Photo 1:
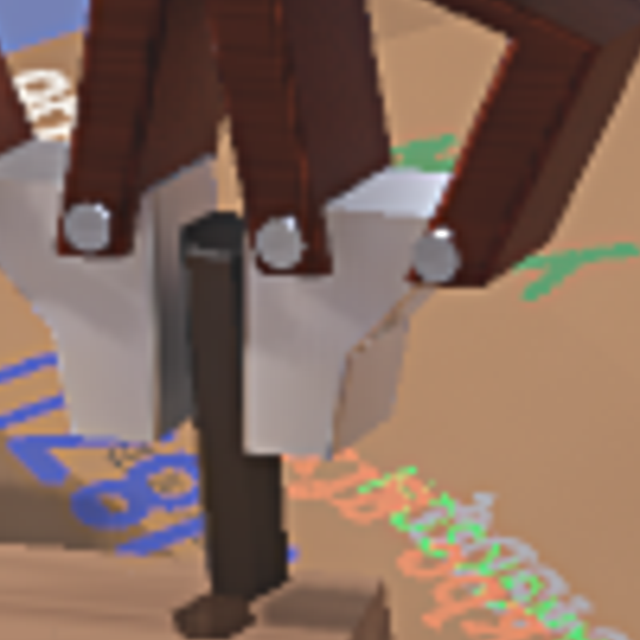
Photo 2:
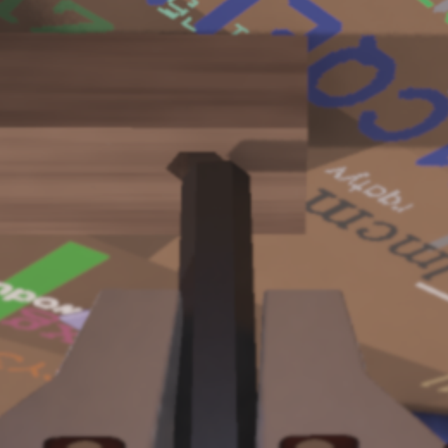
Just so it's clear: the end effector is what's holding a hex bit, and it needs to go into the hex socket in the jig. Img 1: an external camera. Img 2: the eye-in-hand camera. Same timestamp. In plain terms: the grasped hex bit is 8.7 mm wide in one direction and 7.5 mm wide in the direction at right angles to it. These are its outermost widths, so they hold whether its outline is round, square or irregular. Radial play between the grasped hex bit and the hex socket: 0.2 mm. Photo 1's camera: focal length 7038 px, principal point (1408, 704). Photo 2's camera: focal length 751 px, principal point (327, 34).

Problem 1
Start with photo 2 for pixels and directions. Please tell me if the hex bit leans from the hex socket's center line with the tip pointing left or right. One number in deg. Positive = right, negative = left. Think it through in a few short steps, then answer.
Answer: Tip at (216, 173)
30 mm back along its center line: (216, 434)
If it were straight, that would be at (191, 433)
The difference has a component of 25.3 px right
At about 10.0 px/mm, that's 25.3 / 10.0 = 2.5 mm
Its back end leans asin(2.5 / 30) = 5° that way, so its tip points left
So: -5
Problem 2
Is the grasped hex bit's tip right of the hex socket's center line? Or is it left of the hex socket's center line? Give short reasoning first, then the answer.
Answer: Tip at (216, 173), hex socket at (200, 168)
Gap along the axis ≈ 2.6 mm
Pushed straight in, it lands at (217, 156)
Its miss has a component of 16.3 px right
Scale that way ≈ 7.72 px/mm
Offset = 16.3 / 7.72 = 2.1 mm
So: Right
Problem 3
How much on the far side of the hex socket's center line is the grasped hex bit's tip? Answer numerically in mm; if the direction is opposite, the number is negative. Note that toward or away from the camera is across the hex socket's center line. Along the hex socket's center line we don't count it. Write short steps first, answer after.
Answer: Photo 2: tip at (216, 173), hex socket at (200, 168)
Photo 1: tip at (247, 579), hex socket at (215, 616)
Let g be the gap along the axis, d the offset away from photo 2's camera, and s the offset to the right in photo 2
s ≈ 2.1 mm
In photo 2 it looks 0.5 mm out along the axis: 0.85 g + 0.53 d - 0.01 s = 0.5
In photo 1 it looks 3.2 mm out along the axis: 0.84 g - 0.47 d - 0.29 s = 3.2
Solving: g = 2.7 mm, d = -3.3 mm
So: -3.3
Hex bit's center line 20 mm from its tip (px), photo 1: (235, 410)
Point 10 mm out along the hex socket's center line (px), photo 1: (202, 530)
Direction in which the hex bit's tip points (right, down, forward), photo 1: [-0.04, 0.79, 0.61]
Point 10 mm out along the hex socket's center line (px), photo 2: (192, 238)
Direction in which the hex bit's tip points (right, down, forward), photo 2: [-0.10, -0.77, 0.64]
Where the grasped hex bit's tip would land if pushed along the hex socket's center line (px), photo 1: (251, 601)
